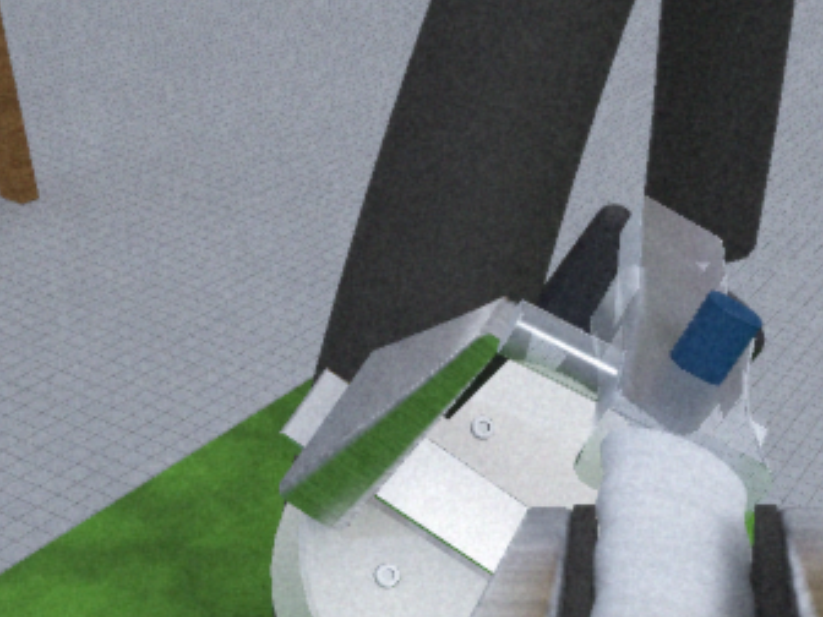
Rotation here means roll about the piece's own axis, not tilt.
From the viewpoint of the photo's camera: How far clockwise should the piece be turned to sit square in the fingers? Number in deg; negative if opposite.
-30
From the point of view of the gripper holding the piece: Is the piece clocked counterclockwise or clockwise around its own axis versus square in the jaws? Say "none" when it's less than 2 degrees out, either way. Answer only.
clockwise
